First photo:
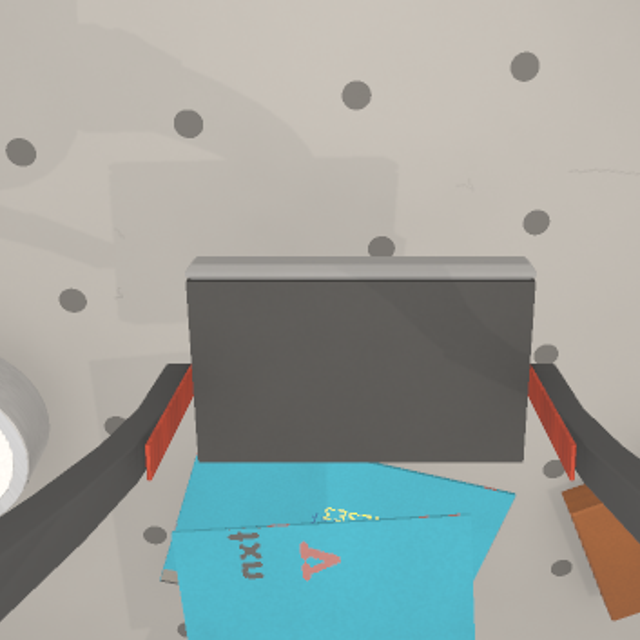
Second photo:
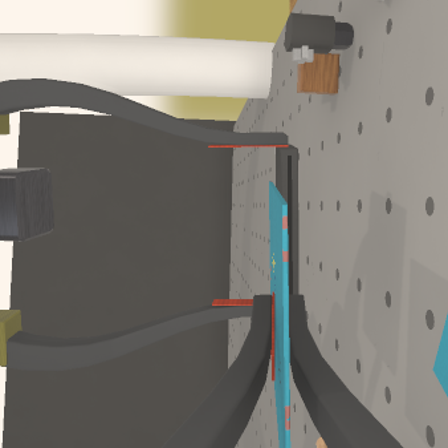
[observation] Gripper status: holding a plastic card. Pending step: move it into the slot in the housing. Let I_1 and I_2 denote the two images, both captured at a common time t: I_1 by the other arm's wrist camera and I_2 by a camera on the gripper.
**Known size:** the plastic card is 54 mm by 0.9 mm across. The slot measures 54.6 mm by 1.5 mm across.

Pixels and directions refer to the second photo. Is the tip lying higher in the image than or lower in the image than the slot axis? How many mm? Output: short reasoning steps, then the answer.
Tip at (271, 262), slot at (290, 234)
Gap along the axis ≈ 9.3 mm
Pushed straight in, it lands at (270, 255)
Its miss has a component of 20.9 px down in the image
Scale that way ≈ 2.85 px/mm
Offset = 20.9 / 2.85 = 7.3 mm
So: 7.3 mm lower
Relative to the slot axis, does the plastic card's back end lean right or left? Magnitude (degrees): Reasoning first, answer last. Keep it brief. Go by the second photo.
Tip at (271, 262)
50 mm back along its center line: (277, 307)
If it were straight, that would be at (280, 321)
The difference has a component of 2.7 px left
At about 4.31 px/mm, that's 2.7 / 4.31 = 0.6 mm
Its back end leans asin(0.6 / 50) = 1° that way, so its tip points right
So: 1 degree left
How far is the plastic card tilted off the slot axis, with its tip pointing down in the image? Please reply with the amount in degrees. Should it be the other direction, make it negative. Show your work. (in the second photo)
Tip at (271, 262)
50 mm back along its center line: (277, 307)
If it were straight, that would be at (280, 321)
The difference has a component of 14.3 px up in the image
At about 4.2 px/mm, that's 14.3 / 4.2 = 3.4 mm
Its back end leans asin(3.4 / 50) = 4° that way, so its tip points down in the image
So: 4
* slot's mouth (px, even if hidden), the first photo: (360, 454)
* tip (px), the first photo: (320, 523)
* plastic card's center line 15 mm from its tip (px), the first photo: (327, 592)
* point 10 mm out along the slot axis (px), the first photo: (360, 500)
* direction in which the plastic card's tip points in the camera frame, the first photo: [-0.07, -0.97, -0.25]
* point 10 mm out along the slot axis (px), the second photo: (292, 241)
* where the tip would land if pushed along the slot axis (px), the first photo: (319, 478)
